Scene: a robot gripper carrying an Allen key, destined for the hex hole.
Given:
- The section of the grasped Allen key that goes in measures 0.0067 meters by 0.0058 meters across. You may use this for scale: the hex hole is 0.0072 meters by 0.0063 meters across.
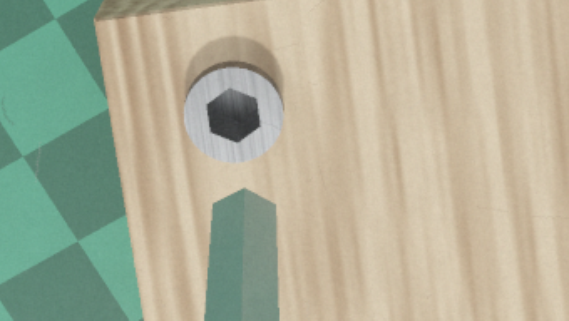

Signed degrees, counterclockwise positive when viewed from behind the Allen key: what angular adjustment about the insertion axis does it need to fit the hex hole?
+8
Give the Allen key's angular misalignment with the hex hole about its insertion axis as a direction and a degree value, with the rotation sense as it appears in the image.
clockwise 8 deg
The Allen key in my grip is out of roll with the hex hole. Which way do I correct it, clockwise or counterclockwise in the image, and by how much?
Counterclockwise, by 8°.
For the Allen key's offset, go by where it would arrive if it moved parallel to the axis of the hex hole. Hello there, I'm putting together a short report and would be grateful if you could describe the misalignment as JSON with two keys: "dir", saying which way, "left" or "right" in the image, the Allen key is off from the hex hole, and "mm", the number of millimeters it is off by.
{"dir": "right", "mm": 2}
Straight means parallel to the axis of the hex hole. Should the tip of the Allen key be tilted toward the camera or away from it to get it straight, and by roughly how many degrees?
Away from the camera, 6°
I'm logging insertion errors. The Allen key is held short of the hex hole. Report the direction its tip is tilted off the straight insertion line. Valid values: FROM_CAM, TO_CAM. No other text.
TO_CAM
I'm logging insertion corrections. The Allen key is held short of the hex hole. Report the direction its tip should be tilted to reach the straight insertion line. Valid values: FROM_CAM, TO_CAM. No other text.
FROM_CAM
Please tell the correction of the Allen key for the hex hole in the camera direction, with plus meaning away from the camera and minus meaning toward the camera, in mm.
+4 mm
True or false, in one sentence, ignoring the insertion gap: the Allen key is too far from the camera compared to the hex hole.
False, it is not too far from the camera.
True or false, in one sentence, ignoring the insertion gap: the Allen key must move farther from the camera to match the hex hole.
True, it must move farther from the camera.
